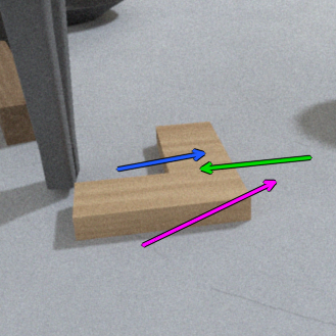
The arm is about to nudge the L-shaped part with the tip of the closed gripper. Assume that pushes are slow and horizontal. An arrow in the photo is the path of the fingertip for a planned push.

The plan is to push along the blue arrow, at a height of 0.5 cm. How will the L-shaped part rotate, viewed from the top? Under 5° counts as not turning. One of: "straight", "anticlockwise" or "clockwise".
clockwise
